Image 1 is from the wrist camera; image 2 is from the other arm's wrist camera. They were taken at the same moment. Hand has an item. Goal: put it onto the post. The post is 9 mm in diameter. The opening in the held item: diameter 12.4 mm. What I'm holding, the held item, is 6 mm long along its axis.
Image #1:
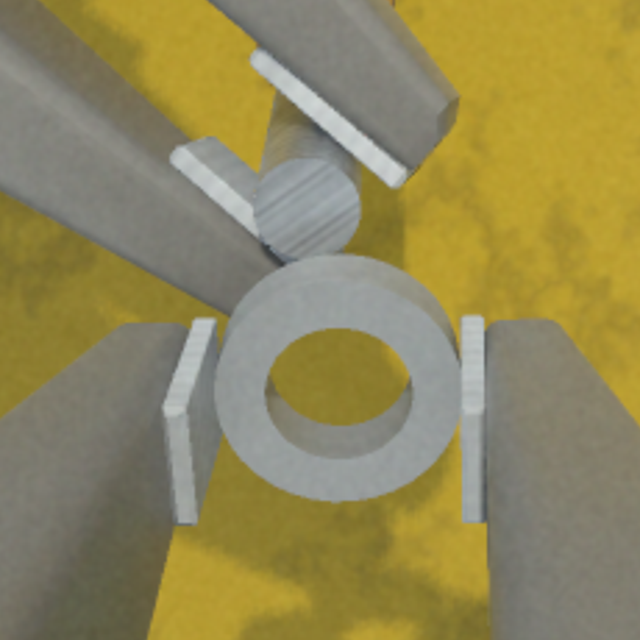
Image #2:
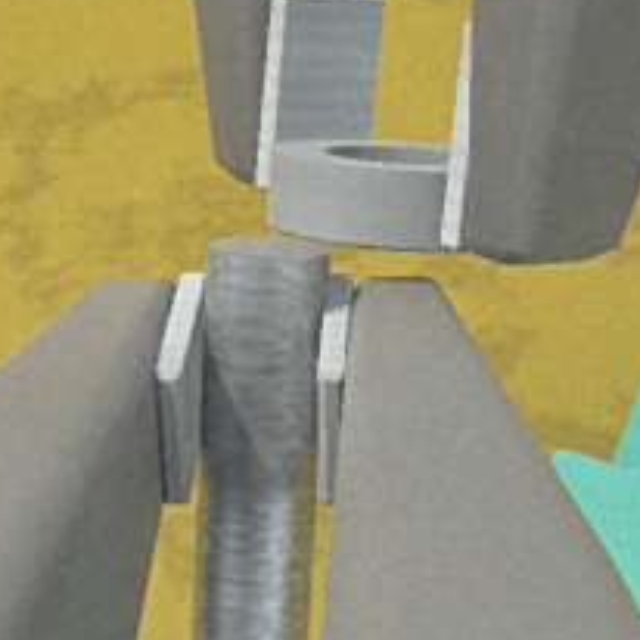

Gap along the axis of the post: 0.2 mm
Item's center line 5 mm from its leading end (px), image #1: (339, 389)
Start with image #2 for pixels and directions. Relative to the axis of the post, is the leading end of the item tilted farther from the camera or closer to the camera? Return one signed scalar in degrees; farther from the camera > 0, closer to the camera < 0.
0
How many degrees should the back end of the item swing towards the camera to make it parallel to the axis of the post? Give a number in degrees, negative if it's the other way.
0
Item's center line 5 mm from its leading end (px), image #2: (401, 168)
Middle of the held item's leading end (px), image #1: (340, 363)
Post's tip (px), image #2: (269, 247)
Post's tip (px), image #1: (306, 209)
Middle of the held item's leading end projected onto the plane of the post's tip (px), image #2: (397, 232)
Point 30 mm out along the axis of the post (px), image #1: (289, 368)
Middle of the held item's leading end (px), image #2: (397, 230)
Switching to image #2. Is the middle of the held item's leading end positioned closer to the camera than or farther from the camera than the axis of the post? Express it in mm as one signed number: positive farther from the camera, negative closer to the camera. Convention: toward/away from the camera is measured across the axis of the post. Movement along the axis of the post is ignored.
10.8
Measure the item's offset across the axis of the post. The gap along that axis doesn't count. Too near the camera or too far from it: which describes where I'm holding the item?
Too far from it.
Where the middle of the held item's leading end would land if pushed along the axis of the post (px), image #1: (340, 362)
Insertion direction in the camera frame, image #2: [-0.06, 0.98, 0.18]
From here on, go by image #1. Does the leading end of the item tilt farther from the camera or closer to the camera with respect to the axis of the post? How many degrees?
0°
